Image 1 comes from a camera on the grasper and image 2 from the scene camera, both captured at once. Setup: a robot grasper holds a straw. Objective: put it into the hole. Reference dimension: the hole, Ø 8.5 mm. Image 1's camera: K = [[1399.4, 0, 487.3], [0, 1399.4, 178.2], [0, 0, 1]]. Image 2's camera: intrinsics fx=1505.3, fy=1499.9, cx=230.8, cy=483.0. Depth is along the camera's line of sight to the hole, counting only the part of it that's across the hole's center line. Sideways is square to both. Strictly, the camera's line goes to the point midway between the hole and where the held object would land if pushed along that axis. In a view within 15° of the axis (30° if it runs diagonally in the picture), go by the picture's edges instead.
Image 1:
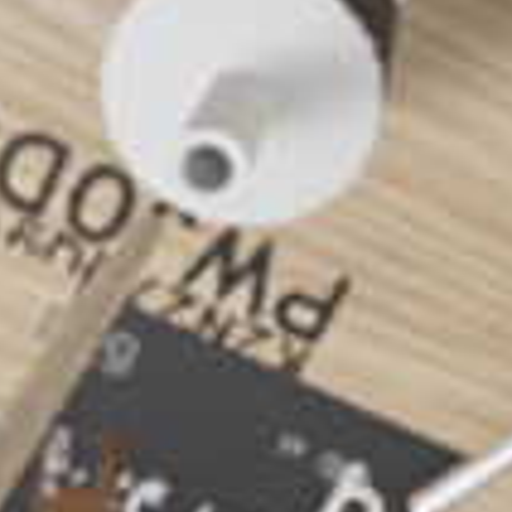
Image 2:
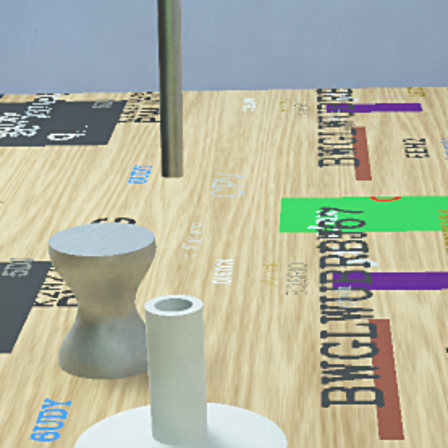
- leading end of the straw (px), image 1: (147, 228)
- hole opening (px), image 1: (206, 168)
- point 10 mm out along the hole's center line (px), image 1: (194, 193)
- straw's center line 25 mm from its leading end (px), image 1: (96, 307)
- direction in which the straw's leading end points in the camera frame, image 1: [0.01, -0.34, 0.94]
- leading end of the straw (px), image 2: (172, 175)
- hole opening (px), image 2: (173, 305)
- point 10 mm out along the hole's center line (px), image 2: (171, 261)
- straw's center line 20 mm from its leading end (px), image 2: (170, 79)
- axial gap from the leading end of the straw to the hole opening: 27.8 mm
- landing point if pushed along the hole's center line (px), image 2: (178, 299)
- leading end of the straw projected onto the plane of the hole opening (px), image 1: (187, 154)

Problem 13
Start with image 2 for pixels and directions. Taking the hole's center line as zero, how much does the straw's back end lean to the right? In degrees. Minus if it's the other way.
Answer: 1

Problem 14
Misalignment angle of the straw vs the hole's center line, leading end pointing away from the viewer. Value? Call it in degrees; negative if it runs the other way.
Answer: -2

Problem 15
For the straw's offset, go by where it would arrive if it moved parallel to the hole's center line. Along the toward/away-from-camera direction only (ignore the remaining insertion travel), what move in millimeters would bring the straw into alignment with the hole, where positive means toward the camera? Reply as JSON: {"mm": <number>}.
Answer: {"mm": 3.4}

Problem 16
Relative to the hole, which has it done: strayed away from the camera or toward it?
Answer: away

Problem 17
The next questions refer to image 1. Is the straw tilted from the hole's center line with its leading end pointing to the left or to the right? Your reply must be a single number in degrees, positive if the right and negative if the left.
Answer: 2

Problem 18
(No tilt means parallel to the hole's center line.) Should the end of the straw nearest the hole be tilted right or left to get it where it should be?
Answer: left
